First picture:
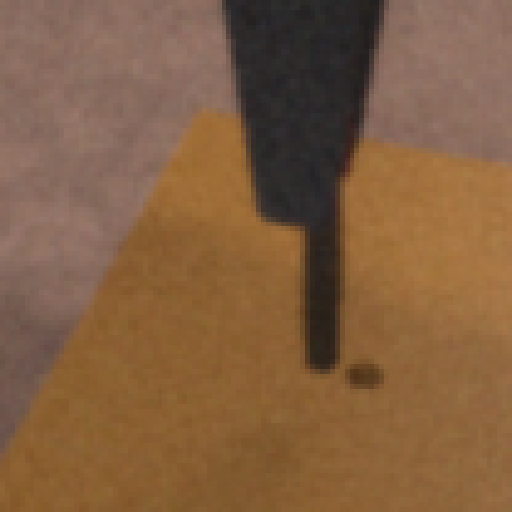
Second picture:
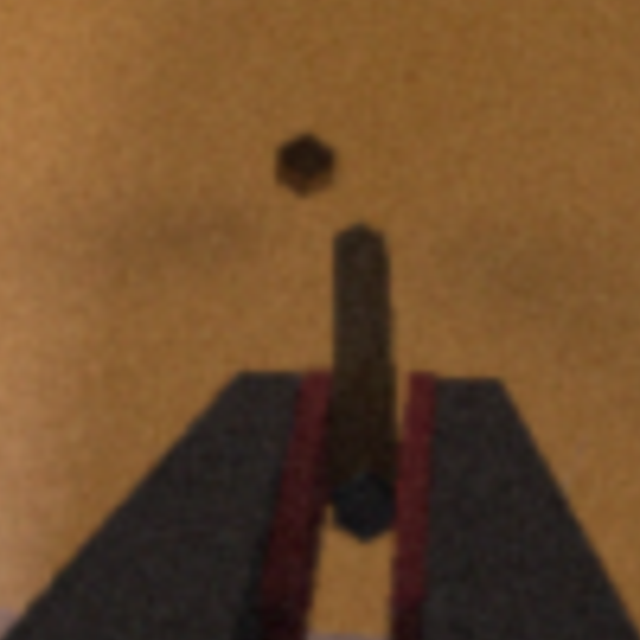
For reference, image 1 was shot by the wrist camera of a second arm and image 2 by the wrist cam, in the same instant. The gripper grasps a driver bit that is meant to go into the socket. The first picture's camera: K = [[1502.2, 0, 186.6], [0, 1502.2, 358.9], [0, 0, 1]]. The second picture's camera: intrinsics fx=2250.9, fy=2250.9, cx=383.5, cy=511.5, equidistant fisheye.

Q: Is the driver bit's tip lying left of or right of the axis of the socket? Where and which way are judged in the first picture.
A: left

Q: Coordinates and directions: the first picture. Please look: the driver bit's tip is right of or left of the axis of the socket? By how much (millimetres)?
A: left, 5 mm

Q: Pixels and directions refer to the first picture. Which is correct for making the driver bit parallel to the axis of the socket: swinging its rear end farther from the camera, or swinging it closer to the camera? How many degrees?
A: farther, 3 degrees

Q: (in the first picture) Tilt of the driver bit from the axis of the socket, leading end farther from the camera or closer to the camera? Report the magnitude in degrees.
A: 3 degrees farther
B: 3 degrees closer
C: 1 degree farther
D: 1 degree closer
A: A

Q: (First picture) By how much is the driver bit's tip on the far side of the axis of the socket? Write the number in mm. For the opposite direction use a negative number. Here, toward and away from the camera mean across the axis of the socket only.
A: -3

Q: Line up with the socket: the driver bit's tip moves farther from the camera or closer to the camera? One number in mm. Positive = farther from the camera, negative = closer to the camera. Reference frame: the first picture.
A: 3

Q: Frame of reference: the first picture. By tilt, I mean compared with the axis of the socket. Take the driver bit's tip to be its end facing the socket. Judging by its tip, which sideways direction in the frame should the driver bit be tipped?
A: Left

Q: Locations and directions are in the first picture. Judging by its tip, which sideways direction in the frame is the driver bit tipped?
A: Right
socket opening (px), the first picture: (364,375)
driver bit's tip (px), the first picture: (322,362)
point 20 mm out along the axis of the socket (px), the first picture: (373,256)
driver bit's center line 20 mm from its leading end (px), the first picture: (321,243)
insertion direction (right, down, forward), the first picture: [0.03, 0.70, 0.71]
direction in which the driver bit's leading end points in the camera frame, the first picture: [0.07, 0.67, 0.74]
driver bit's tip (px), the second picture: (360,249)
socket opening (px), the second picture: (305,165)
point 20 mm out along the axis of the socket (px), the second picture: (282,248)
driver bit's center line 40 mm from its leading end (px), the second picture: (365,488)
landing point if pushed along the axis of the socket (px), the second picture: (363,227)
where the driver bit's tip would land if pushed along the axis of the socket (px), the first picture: (320,392)

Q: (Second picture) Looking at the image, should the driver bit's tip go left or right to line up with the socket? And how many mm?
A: left, 5 mm

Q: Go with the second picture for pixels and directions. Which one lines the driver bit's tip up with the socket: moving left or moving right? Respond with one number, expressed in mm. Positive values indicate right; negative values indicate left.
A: -5

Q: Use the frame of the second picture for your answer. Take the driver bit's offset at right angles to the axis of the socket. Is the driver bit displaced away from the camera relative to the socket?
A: Yes

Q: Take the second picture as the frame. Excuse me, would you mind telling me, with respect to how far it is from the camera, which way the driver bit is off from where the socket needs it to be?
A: Too far from the camera
